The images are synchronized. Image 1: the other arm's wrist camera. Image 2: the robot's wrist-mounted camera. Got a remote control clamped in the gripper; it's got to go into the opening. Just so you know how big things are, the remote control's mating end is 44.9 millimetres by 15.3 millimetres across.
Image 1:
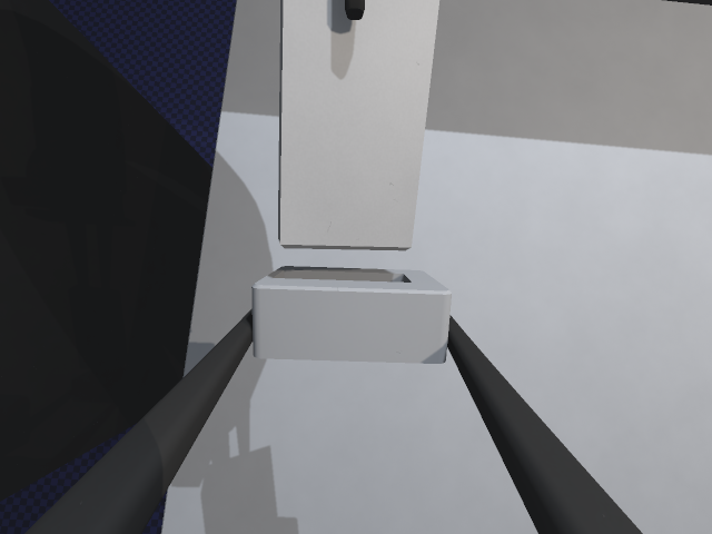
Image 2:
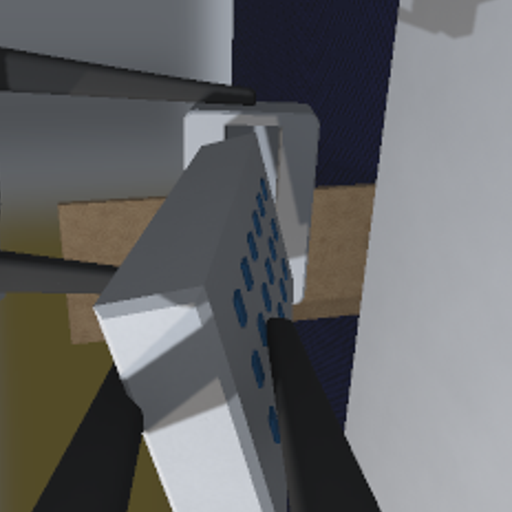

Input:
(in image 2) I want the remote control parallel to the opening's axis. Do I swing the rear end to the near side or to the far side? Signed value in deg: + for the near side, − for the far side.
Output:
2
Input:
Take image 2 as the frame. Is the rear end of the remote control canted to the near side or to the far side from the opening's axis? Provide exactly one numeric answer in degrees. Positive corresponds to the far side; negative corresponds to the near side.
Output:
2
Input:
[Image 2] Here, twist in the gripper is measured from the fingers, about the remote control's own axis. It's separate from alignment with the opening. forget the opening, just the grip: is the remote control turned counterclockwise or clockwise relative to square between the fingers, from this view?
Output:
counterclockwise
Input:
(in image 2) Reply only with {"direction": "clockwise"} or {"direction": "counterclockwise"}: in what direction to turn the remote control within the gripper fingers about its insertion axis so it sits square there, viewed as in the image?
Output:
{"direction": "clockwise"}
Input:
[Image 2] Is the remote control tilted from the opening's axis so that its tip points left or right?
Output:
right
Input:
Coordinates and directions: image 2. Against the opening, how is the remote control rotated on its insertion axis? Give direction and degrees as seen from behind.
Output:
Anticlockwise 17°
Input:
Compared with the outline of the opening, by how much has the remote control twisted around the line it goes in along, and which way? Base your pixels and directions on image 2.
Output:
Anticlockwise, 17°.
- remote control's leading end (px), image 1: (344,246)
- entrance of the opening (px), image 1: (343,275)
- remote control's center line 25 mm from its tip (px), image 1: (348,172)
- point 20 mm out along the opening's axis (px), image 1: (344,219)
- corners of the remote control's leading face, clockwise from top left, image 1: (282,242), (391,245), (405,250), (284,248)
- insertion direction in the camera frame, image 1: [-0.03, 0.99, 0.15]
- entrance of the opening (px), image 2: (249,202)
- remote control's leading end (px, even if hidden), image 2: (249,213)
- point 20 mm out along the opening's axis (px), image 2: (249,224)
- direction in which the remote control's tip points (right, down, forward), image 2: [0.14, -0.38, 0.91]
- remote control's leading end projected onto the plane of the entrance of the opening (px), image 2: (250,202)
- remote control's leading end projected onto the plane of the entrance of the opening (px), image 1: (343,275)
